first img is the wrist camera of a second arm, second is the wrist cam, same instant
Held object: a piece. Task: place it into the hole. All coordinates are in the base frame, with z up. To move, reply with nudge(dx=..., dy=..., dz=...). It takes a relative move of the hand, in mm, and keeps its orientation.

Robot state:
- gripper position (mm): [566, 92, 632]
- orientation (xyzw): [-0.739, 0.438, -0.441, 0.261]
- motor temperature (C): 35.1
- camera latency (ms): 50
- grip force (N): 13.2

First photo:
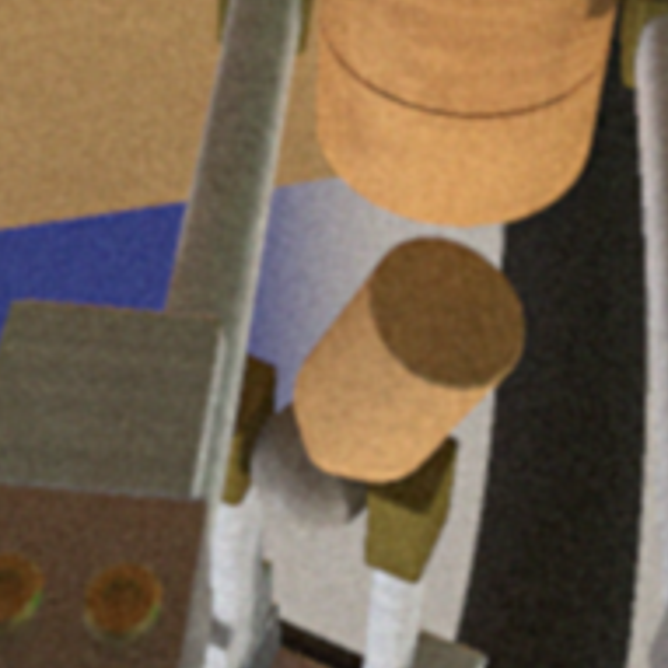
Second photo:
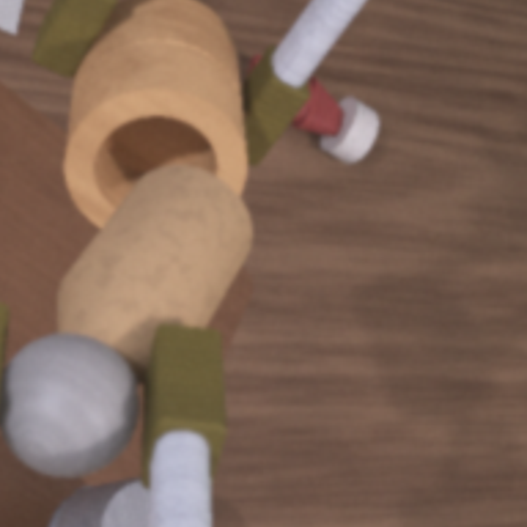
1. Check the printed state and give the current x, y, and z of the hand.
[566, 92, 632]
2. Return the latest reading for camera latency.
50 ms
